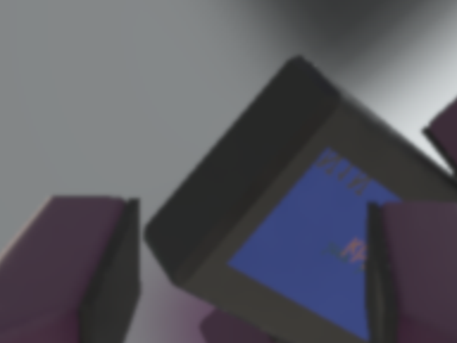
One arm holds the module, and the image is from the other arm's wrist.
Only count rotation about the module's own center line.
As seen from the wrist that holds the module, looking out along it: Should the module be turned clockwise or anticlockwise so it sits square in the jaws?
Anticlockwise
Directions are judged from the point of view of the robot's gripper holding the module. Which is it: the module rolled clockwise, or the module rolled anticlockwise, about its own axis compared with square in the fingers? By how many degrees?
Clockwise, 7 deg
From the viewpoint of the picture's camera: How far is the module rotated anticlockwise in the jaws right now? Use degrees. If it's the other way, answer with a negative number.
+7
